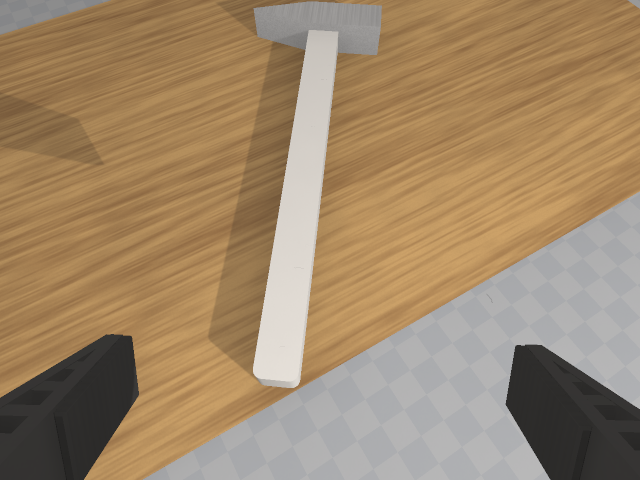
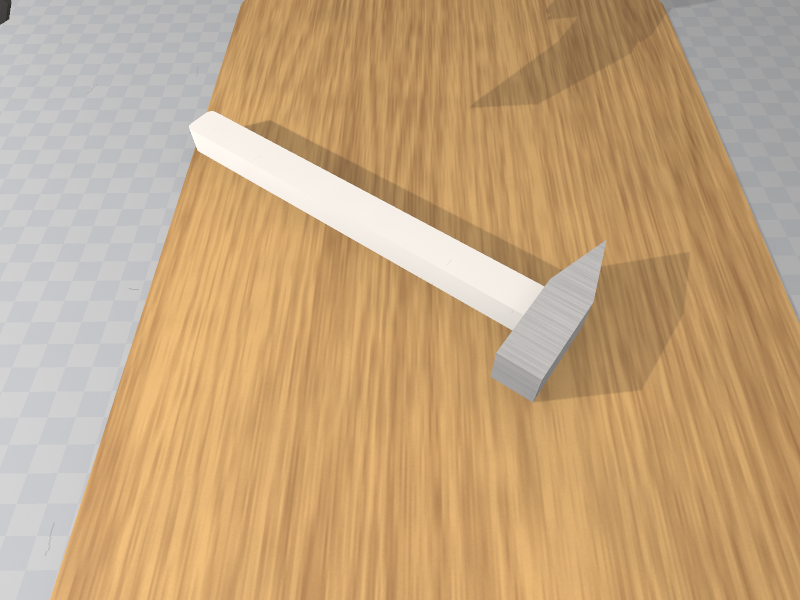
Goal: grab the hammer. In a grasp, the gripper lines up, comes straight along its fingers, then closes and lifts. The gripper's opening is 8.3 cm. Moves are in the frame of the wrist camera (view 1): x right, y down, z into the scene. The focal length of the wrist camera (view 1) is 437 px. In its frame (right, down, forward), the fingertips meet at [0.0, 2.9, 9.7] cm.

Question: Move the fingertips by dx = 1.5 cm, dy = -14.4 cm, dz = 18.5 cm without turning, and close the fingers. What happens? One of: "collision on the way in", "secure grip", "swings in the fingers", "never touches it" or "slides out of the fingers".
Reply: secure grip
